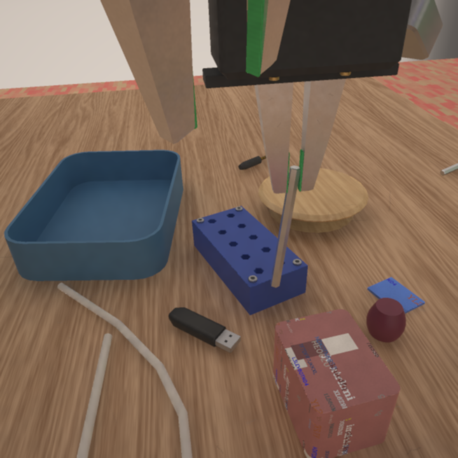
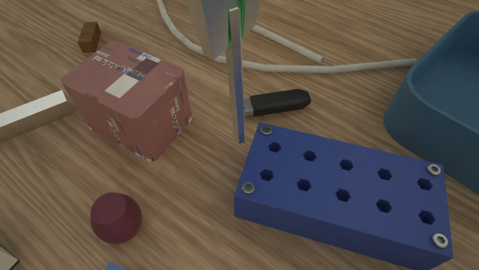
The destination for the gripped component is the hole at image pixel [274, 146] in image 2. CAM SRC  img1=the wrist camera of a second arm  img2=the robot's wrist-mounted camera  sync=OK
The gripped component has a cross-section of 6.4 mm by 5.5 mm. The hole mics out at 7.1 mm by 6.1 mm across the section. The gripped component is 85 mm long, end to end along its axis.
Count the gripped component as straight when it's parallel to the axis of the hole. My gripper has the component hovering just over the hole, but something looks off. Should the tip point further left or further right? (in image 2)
Further left.
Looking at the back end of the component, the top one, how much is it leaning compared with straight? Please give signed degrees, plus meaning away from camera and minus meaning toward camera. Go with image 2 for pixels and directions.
-7°
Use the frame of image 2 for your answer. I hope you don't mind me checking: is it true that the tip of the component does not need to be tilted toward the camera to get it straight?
No
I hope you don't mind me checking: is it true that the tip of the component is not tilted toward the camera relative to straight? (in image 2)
Yes
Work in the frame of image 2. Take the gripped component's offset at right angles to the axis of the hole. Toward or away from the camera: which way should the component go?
Toward the camera
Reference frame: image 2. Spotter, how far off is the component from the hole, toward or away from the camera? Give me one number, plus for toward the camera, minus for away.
-2.6 mm
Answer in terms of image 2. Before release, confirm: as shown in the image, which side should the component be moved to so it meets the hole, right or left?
Right
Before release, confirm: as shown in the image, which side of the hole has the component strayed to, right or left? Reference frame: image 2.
Left
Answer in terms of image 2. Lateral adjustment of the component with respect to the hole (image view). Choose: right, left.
Right
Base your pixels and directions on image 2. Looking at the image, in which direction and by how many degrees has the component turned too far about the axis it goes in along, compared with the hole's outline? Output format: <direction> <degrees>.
clockwise 20
